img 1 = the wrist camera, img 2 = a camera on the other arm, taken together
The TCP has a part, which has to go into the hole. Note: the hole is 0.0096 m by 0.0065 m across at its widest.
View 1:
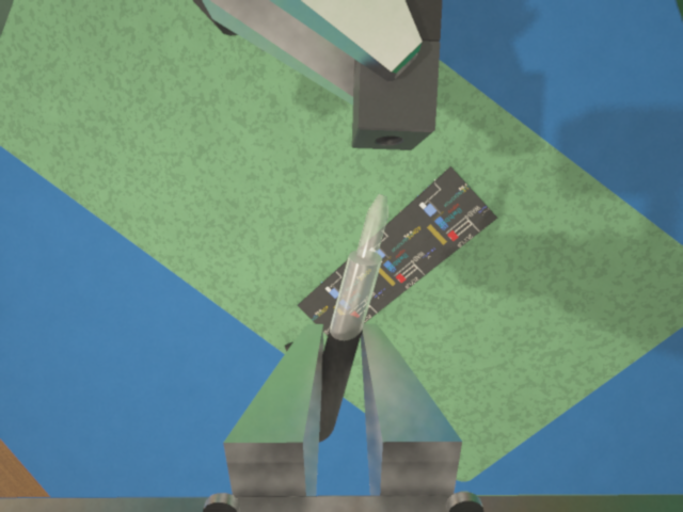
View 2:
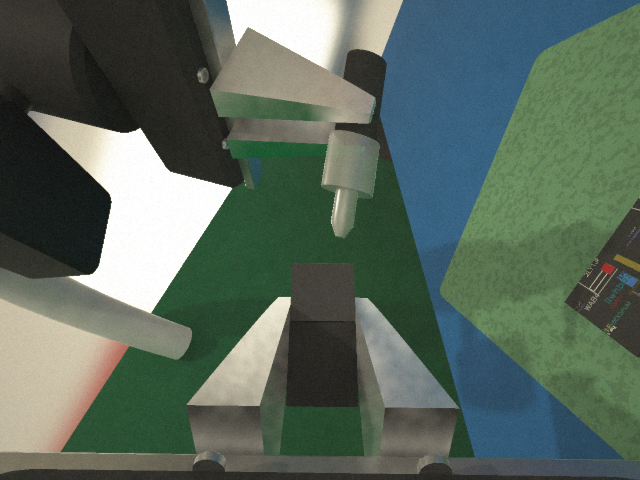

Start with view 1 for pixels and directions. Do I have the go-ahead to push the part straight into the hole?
No. Tilt the part's back end 13° right and 7° closer to the camera, pivoting on its tip. Turn it 17° clockwise, as seen from its back end. Shift the part 0.9 mm right and 6.2 mm closer to the camera. Then push it straight in.
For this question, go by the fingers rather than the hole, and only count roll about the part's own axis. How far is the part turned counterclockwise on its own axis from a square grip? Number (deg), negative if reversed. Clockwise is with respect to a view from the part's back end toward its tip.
16
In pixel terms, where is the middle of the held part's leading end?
[382, 195]
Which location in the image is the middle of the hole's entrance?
[388, 141]
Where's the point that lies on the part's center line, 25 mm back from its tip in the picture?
[359, 280]
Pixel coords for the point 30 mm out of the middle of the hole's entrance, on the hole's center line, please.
[383, 261]
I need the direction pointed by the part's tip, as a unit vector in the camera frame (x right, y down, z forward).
[0.24, -0.94, -0.24]
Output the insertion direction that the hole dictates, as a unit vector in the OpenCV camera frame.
[0.03, -0.99, -0.10]
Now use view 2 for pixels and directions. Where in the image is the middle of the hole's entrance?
[322, 270]
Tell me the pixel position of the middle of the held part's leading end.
[340, 237]
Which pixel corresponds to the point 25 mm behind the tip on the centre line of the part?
[349, 173]
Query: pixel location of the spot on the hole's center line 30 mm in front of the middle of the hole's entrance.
[323, 196]
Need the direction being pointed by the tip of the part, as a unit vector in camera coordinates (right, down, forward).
[-0.16, 0.97, -0.18]
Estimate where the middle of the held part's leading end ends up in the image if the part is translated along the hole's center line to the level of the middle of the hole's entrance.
[340, 270]
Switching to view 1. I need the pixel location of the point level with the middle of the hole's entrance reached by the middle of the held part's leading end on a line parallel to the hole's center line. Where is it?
[384, 146]
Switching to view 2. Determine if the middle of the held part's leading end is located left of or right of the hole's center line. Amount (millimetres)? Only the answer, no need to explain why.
6.3 mm right
